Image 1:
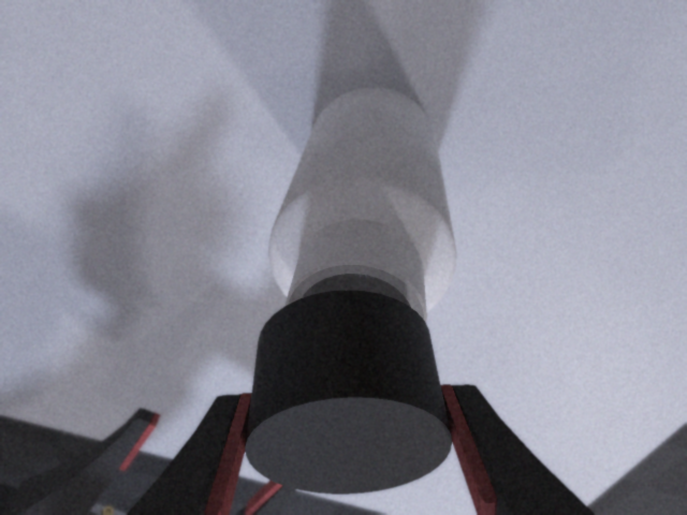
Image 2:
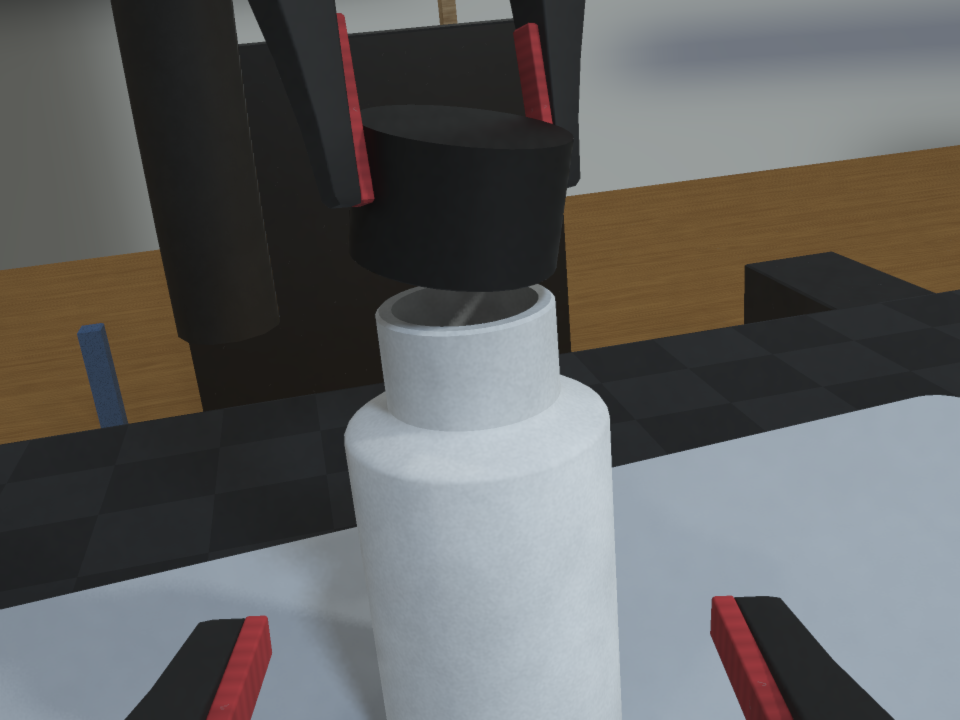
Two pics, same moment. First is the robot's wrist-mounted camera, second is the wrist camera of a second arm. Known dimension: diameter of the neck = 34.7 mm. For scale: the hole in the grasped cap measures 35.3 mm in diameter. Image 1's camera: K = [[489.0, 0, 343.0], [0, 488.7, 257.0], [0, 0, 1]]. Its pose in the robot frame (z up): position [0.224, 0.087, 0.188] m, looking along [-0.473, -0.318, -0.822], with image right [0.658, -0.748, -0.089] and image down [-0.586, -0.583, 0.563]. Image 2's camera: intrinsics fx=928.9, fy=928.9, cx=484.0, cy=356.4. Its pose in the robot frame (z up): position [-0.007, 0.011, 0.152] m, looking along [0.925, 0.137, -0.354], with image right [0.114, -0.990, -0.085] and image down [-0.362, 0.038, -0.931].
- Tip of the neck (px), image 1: [354, 320]
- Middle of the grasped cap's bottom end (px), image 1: [344, 348]
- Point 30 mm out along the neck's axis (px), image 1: [343, 425]
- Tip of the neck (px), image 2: [464, 302]
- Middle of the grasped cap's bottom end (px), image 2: [452, 256]
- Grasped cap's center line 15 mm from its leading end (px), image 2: [459, 177]
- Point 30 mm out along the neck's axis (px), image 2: [449, 143]
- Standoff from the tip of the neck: 9 mm
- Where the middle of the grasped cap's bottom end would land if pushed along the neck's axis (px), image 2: [457, 304]
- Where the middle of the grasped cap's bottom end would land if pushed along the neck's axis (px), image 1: [348, 320]
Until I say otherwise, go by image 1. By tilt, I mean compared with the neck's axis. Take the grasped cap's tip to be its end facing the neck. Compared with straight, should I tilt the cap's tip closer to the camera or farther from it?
Farther from the camera.
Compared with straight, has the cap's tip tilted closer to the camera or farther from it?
Closer to the camera.
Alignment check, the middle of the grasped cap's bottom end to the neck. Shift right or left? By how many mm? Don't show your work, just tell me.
2 mm right
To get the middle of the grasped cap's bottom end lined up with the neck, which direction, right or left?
Right
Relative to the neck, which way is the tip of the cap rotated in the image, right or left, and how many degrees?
Left, 7 degrees
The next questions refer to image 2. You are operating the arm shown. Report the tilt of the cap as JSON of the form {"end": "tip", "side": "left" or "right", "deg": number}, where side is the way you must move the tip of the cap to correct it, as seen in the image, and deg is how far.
{"end": "tip", "side": "right", "deg": 10}
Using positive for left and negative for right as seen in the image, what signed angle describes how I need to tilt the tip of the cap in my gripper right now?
-10°
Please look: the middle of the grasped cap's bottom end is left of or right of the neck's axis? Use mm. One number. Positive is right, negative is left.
-1
